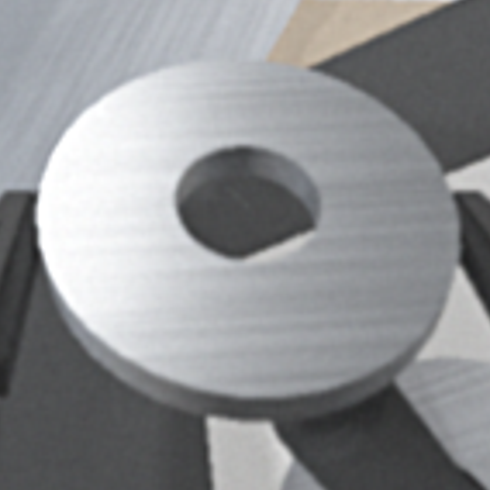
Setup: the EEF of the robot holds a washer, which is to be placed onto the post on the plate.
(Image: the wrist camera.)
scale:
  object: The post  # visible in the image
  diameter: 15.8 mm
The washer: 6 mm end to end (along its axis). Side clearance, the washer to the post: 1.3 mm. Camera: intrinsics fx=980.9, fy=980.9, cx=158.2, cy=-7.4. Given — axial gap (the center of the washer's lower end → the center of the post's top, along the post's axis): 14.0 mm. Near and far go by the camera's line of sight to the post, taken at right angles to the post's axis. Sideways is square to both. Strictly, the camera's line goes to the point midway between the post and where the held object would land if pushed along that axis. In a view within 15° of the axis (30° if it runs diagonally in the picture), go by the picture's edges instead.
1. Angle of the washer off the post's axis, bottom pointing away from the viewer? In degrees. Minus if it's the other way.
17
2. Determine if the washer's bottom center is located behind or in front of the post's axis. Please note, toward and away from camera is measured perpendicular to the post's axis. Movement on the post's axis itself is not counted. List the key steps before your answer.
Bottom at (244, 228), post at (320, 389)
Gap along the axis ≈ 14.0 mm
Pushed straight on, it lands at (291, 288)
Its miss has a component of 94.6 px away from the viewer
Scale that way ≈ 6.41 px/mm
Offset = 94.6 / 6.41 = 14.8 mm
So: behind
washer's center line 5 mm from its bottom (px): (247, 204)
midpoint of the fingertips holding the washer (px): (242, 205)
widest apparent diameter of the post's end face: 97 px
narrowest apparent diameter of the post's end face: 82 px
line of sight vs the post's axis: 37°
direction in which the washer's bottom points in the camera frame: [0.00, 0.78, 0.63]
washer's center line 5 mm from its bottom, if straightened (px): (226, 206)
